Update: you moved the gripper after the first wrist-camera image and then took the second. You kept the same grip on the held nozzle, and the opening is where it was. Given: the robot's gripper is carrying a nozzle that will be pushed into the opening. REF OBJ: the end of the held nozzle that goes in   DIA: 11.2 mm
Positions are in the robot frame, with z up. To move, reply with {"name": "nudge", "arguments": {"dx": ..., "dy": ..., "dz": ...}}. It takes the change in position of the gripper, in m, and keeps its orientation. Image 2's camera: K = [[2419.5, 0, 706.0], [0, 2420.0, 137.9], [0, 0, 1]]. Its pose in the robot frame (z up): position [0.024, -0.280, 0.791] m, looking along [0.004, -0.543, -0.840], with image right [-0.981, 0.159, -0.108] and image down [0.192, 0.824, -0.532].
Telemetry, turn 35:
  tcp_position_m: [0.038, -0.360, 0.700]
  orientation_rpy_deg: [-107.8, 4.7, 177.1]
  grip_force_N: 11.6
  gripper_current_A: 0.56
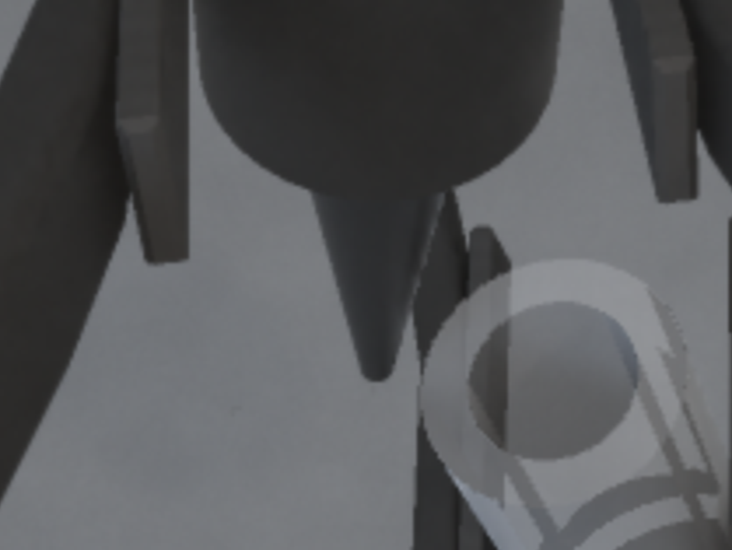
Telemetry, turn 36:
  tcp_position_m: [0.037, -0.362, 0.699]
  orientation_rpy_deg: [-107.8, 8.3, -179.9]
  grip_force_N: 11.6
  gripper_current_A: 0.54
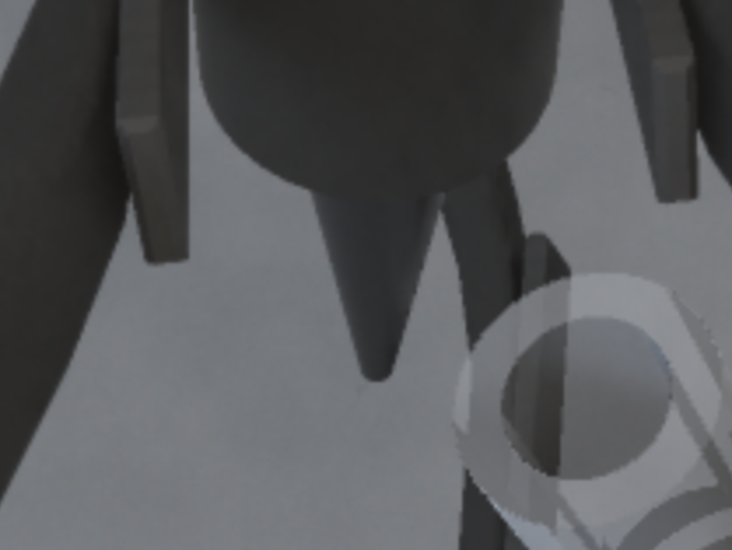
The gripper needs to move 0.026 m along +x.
{"name": "nudge", "arguments": {"dx": 0.026, "dy": 0.000, "dz": 0.000}}
